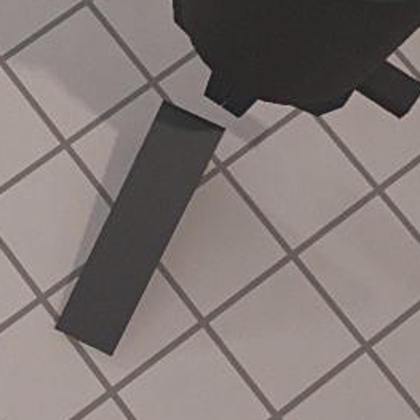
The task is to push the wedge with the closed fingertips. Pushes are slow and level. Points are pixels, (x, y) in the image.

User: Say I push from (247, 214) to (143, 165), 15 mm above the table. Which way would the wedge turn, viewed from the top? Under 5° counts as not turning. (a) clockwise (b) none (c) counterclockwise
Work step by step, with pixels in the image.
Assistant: In the image, it goes mostly left.
The center of mass is at (148, 207).
The push's line passes above the center of mass.
Pushing left, above the center of mass, turns it counterclockwise.
Answer: c
